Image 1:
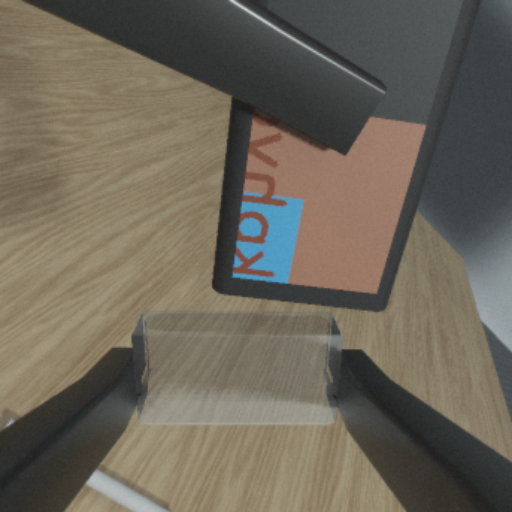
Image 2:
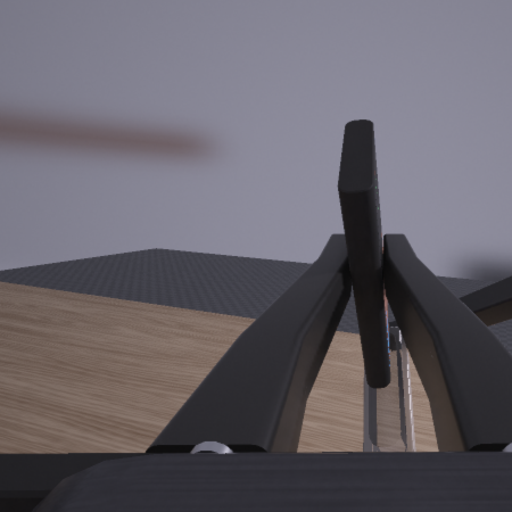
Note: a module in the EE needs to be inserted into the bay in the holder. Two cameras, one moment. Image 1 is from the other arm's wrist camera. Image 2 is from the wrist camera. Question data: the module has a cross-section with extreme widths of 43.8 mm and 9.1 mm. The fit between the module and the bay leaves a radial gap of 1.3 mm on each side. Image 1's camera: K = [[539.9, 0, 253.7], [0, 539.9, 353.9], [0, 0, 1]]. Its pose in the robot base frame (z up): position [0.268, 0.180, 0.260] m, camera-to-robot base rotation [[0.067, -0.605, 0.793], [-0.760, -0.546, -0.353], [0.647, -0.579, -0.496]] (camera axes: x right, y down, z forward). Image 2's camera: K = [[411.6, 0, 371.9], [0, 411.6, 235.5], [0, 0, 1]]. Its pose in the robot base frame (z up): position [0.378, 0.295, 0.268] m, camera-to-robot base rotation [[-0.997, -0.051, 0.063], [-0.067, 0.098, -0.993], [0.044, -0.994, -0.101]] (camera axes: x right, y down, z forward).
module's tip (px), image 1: (299, 295)
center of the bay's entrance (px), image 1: (237, 322)
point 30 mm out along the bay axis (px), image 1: (238, 200)
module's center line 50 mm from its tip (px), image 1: (346, 71)
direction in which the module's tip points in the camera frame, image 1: [-0.14, 0.83, 0.55]
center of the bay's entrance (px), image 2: (383, 383)
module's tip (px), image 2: (378, 340)
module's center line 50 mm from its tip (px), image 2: (367, 245)
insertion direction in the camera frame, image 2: [0.21, 0.69, 0.69]
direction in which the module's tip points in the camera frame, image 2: [0.08, 0.79, 0.61]
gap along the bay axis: 7 mm
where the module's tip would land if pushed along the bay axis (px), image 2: (381, 348)
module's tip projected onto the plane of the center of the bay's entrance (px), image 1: (298, 322)
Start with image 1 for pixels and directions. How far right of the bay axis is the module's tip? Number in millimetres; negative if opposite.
+15
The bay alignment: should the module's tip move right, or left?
left
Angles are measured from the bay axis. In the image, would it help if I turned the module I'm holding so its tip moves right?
Yes
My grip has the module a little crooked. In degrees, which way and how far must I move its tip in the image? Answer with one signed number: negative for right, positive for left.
-7°
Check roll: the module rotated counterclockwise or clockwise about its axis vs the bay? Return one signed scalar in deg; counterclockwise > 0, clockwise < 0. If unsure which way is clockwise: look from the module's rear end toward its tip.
+1
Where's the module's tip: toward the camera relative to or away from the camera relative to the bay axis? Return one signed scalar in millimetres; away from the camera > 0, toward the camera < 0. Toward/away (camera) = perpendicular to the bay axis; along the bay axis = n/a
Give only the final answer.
+1
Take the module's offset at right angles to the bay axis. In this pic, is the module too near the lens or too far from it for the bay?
Too far
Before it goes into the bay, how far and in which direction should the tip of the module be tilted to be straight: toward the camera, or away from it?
7° toward the camera
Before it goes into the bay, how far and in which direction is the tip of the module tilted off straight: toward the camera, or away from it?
7° away from the camera
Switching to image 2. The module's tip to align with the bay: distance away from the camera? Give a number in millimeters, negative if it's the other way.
-15
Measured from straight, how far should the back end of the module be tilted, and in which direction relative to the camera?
4°, toward the camera
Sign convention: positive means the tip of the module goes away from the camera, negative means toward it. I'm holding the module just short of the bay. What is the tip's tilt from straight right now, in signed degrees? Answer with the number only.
-4
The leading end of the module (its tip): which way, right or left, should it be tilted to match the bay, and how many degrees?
Right, 9°
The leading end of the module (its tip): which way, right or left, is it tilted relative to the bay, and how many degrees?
Left, 9°
